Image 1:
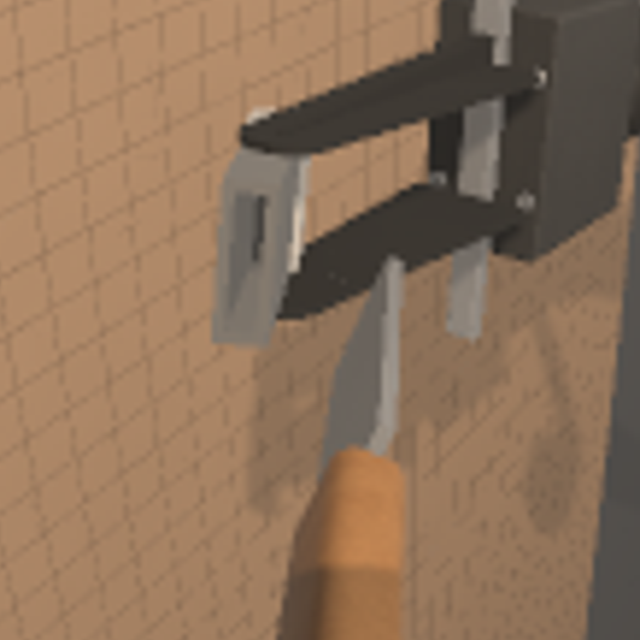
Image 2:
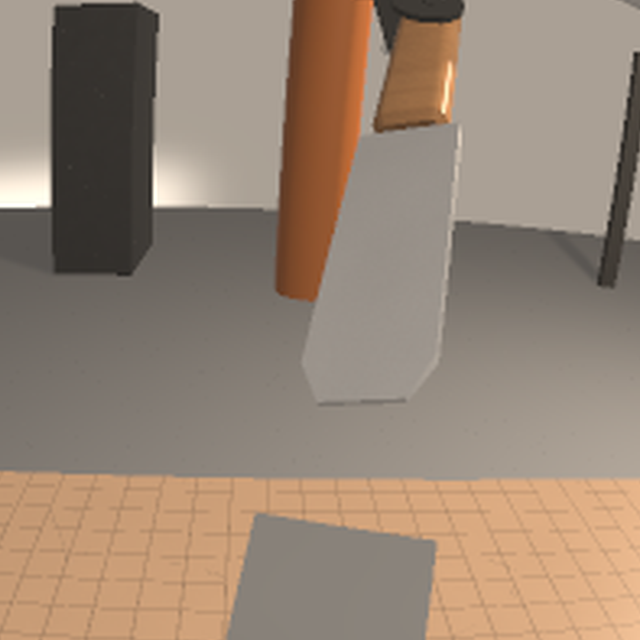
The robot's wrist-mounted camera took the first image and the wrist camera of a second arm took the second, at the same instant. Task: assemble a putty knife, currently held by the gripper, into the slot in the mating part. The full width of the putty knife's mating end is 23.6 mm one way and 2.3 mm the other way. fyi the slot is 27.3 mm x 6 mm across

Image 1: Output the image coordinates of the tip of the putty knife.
(368, 303)

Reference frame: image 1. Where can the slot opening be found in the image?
(244, 264)

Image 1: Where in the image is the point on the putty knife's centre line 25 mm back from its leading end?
(363, 356)

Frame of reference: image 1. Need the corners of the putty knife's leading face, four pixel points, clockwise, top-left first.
(383, 265), (389, 268), (354, 341), (348, 338)

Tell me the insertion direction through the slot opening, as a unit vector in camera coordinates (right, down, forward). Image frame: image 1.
[-0.06, -0.29, 0.95]

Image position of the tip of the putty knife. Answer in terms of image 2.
(361, 402)

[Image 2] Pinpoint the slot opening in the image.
(345, 538)

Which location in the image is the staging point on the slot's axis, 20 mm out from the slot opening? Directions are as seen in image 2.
(362, 444)

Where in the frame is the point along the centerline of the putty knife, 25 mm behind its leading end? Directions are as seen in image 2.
(381, 288)

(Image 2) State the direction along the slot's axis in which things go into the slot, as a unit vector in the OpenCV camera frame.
[-0.14, 0.83, -0.53]

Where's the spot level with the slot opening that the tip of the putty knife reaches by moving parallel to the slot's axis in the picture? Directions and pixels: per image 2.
(347, 478)

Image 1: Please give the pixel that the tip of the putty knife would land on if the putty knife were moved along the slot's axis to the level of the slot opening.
(371, 279)

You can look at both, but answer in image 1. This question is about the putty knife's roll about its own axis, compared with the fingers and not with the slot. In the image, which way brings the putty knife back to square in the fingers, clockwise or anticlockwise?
anticlockwise

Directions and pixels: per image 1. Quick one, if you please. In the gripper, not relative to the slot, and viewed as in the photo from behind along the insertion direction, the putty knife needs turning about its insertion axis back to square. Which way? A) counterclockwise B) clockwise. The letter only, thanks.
A

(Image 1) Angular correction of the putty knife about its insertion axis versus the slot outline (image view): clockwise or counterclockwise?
counterclockwise

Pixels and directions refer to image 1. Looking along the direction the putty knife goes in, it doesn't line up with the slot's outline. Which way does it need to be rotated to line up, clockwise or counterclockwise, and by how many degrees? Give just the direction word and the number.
counterclockwise 19

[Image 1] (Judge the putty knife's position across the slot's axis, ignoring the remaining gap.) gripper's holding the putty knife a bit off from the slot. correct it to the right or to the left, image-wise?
to the left

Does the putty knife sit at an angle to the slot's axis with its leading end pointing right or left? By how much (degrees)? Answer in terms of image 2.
0°
